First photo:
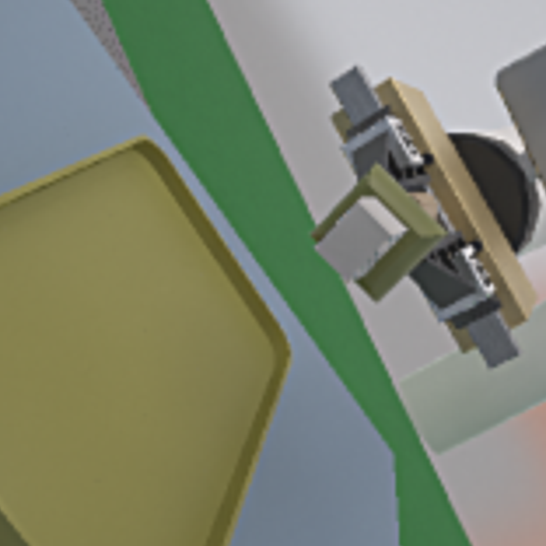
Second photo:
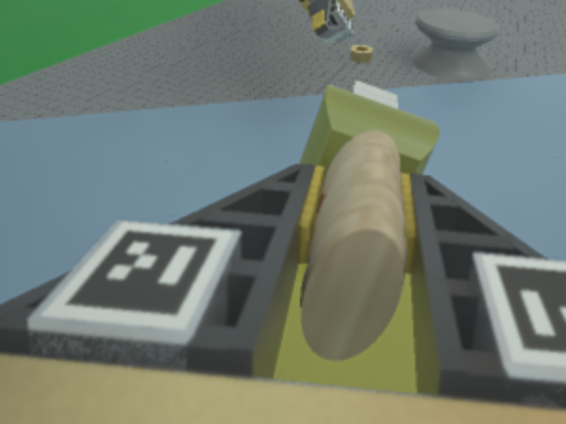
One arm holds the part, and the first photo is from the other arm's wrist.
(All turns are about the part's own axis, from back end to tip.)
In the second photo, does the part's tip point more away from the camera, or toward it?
away
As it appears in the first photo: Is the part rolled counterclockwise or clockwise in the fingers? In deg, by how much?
15.7° counterclockwise
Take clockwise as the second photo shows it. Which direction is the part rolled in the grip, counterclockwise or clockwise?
clockwise
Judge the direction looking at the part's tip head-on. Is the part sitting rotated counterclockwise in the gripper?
yes
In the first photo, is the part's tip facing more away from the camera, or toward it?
toward
